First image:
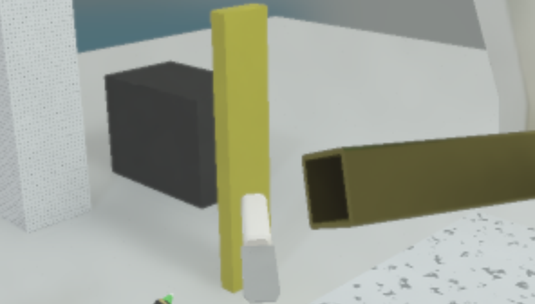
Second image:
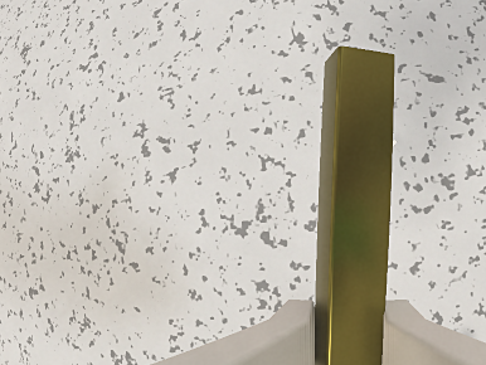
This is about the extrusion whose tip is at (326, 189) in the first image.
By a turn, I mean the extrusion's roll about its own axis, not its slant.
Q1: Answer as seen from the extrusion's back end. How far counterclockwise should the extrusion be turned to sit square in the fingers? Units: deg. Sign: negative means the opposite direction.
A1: 17

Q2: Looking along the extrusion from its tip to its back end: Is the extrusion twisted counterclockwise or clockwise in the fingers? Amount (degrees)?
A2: 17 degrees counterclockwise

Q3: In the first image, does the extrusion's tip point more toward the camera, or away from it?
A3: toward
